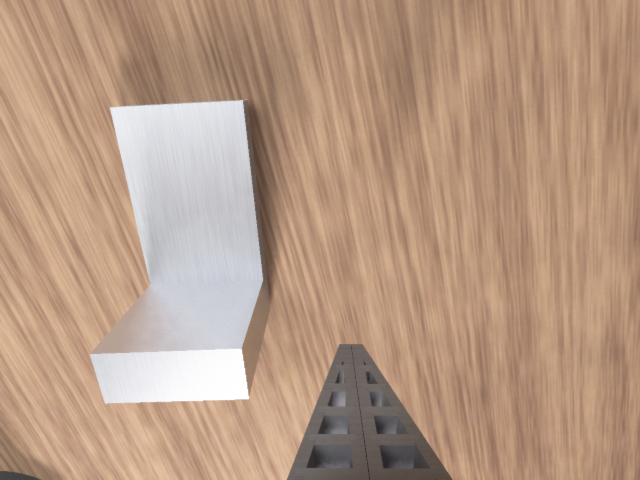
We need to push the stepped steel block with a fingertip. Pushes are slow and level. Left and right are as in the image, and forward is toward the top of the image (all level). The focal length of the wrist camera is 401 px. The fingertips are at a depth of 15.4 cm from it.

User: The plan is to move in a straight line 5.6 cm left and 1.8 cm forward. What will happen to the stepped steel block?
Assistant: It slides along with almost no turn.

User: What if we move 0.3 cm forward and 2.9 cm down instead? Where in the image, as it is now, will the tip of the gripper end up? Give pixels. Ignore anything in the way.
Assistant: [347, 304]

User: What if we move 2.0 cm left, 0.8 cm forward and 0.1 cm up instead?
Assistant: [297, 332]

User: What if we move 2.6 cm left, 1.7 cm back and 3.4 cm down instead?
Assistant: [290, 335]

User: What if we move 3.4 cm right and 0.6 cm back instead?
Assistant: [439, 364]

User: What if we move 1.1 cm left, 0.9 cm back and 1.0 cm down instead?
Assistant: [321, 352]
